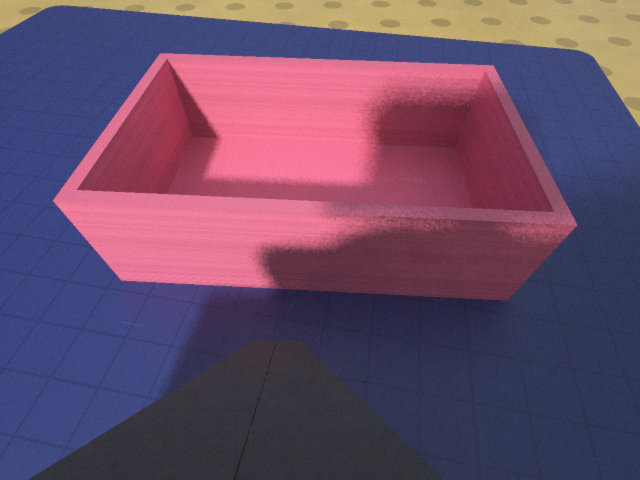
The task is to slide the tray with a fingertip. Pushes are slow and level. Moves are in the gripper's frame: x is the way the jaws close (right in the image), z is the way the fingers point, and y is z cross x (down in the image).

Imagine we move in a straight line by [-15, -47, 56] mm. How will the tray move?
It slides, and turns clockwise by about 30° (seen from above).
